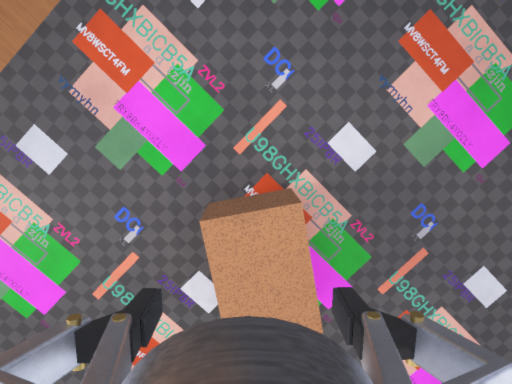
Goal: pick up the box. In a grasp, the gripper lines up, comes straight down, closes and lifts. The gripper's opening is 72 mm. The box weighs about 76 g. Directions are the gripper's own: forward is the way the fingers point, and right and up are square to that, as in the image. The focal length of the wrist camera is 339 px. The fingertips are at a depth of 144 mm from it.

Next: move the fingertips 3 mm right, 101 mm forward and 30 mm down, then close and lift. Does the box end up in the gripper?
No
